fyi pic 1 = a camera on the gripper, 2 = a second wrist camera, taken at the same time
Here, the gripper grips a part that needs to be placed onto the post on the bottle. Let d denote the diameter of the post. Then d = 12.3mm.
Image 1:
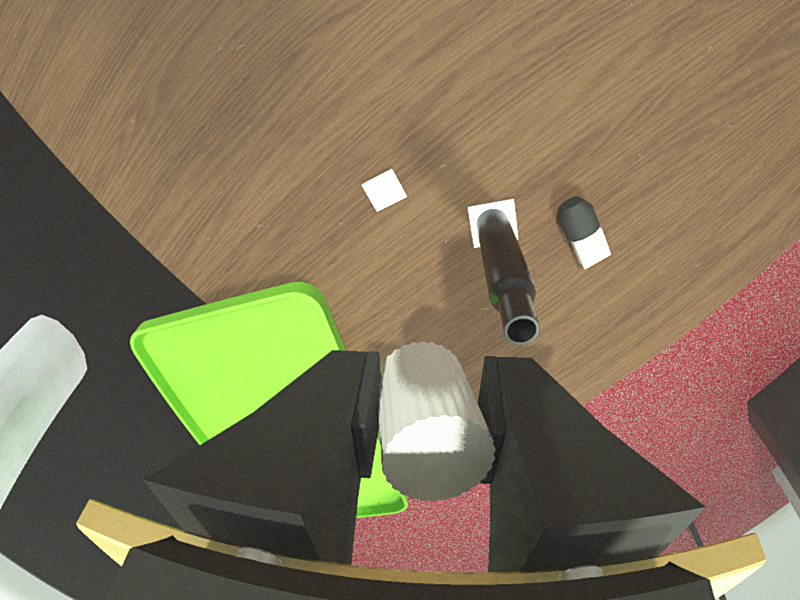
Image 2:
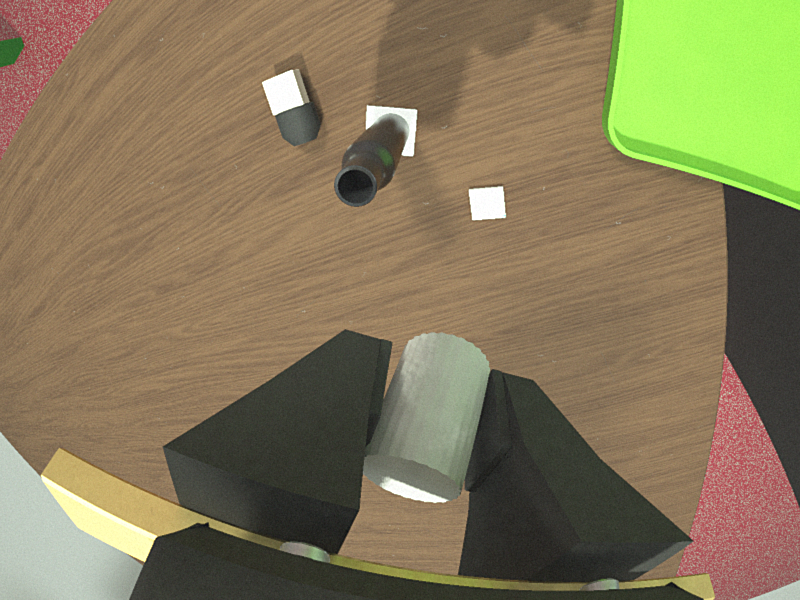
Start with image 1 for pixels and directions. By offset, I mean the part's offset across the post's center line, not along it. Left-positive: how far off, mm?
28 mm
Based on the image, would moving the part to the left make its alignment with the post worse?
Yes
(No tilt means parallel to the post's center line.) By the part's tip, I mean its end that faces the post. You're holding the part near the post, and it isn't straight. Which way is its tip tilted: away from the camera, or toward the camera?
away
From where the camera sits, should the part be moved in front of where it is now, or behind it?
behind
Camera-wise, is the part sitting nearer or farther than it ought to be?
nearer
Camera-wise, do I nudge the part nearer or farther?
farther
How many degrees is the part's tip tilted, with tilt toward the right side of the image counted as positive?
-11.5°
